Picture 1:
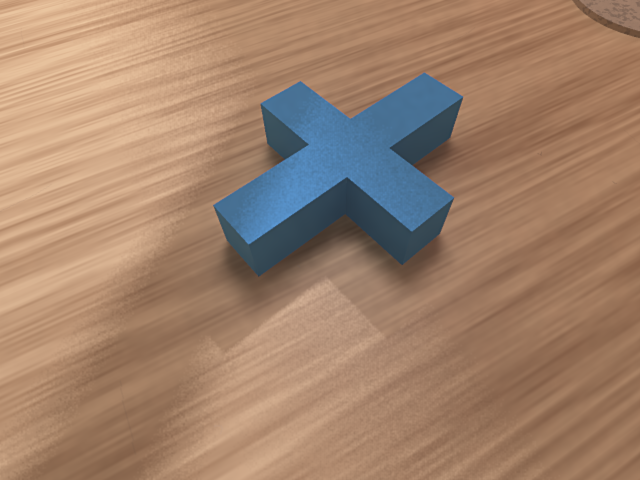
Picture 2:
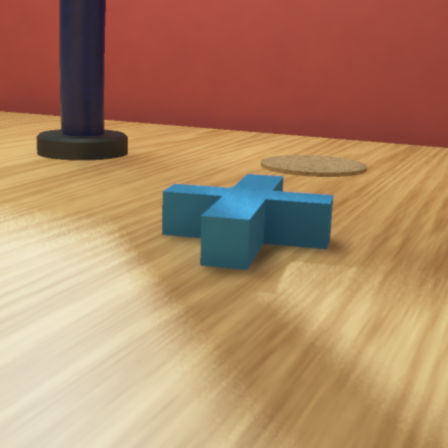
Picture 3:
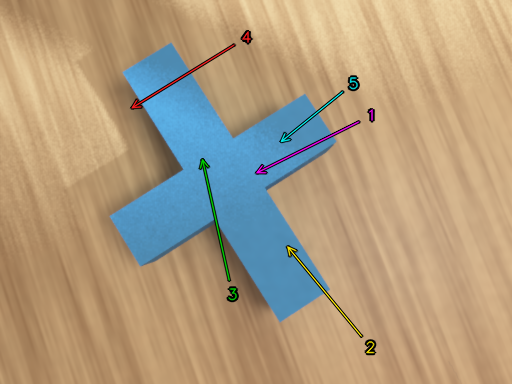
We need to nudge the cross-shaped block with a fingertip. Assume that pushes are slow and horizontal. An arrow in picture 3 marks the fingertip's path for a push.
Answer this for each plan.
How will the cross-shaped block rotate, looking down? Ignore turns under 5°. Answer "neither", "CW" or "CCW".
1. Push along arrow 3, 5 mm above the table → CW
